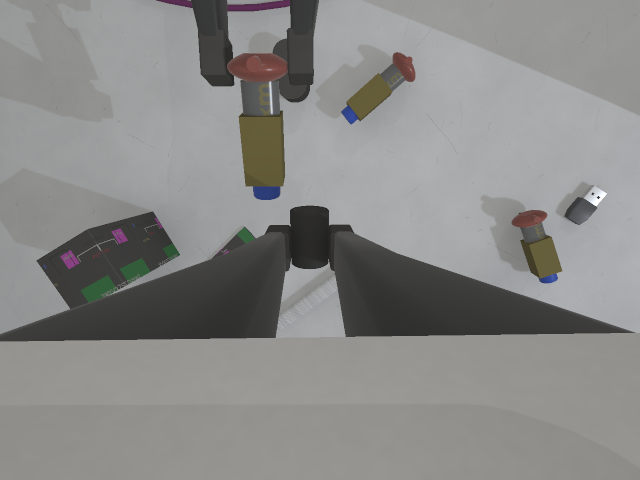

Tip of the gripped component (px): [267, 195]
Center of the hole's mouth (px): [309, 209]
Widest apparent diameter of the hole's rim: 31 px
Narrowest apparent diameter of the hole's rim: 7 px
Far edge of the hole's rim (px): [308, 206]
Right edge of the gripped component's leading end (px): [279, 194]
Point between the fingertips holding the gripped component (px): [259, 80]
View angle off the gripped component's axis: 67°
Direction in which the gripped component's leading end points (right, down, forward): [-0.01, 0.86, 0.51]
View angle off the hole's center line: 78°
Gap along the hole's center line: 2.7 mm
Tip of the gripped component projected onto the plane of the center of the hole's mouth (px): [267, 200]
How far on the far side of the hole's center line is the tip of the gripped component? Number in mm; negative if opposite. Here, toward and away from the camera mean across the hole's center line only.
21.6
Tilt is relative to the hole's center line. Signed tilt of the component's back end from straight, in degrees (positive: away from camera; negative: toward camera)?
-13°
